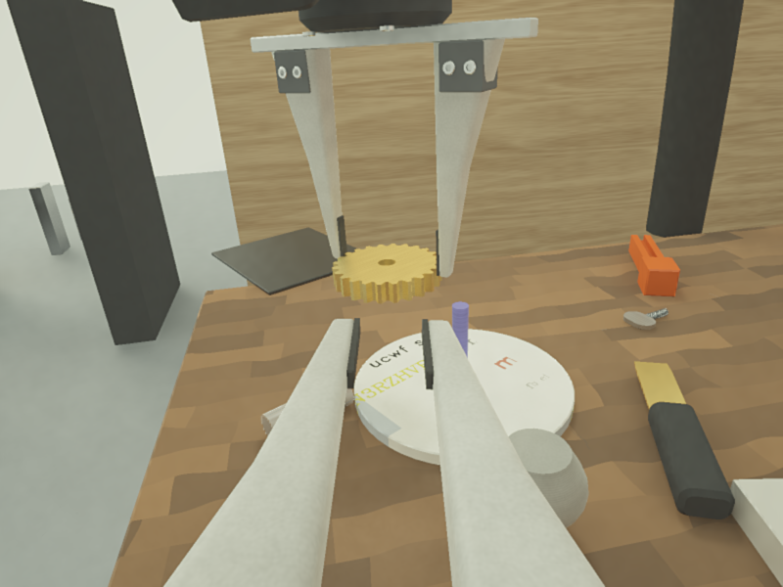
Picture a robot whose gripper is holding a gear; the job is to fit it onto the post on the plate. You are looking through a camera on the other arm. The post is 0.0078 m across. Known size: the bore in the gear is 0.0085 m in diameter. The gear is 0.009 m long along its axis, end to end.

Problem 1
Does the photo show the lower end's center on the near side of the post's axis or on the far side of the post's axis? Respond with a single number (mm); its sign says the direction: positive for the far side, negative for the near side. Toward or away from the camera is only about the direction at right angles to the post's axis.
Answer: 5.4
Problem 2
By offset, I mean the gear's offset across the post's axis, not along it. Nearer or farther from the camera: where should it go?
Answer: nearer
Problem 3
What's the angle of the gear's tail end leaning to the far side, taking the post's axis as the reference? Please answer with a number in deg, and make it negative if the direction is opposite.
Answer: 0
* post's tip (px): (460, 305)
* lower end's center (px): (387, 280)
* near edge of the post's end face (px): (460, 309)
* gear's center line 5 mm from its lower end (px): (387, 270)
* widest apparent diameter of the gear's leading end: 96 px
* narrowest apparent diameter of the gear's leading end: 38 px
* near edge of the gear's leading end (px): (385, 301)
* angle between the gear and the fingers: 0 degrees
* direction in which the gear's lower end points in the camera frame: [0.06, 0.91, 0.42]
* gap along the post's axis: 11.8 mm
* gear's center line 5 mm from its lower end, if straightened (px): (387, 270)
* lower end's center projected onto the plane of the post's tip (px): (389, 302)
